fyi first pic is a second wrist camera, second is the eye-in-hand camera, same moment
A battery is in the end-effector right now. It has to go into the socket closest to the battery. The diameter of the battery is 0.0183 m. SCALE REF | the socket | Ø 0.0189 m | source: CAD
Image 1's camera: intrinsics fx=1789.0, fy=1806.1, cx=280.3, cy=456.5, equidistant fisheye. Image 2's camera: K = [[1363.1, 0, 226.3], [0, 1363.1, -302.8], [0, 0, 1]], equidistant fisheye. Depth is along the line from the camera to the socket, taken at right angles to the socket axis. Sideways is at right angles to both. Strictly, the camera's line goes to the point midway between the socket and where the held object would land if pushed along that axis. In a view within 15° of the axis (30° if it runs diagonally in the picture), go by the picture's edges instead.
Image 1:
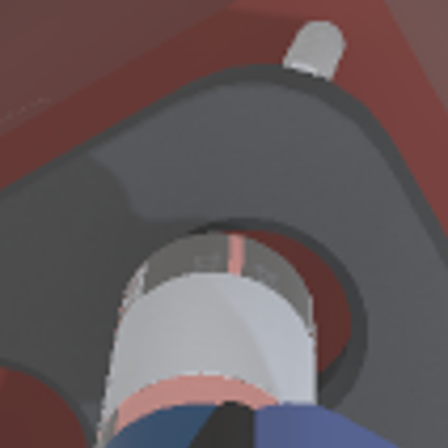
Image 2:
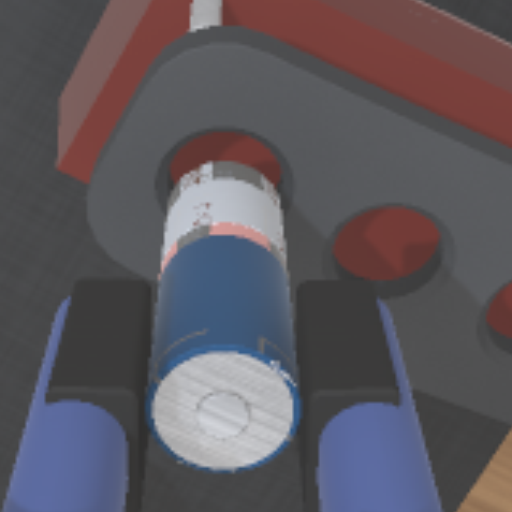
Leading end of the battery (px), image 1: (217, 319)
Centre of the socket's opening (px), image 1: (251, 329)
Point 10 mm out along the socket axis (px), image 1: (234, 371)
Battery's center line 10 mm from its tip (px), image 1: (212, 371)
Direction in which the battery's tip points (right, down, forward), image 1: [0.01, -0.53, 0.85]
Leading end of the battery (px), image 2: (224, 212)
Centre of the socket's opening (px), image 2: (224, 187)
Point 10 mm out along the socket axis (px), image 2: (223, 219)
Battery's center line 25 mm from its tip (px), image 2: (224, 275)
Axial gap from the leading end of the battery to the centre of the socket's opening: 2.2 mm
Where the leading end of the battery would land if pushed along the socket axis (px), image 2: (224, 205)
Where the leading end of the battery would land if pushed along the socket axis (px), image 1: (221, 310)

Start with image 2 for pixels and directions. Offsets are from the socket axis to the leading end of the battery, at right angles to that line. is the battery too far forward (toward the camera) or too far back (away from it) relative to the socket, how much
too far back, 3.4 mm

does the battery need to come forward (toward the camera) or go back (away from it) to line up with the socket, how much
forward, 3.4 mm

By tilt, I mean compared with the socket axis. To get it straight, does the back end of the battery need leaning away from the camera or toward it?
Away from the camera

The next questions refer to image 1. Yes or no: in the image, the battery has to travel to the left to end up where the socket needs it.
No

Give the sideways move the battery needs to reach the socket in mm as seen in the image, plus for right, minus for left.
+3.4 mm
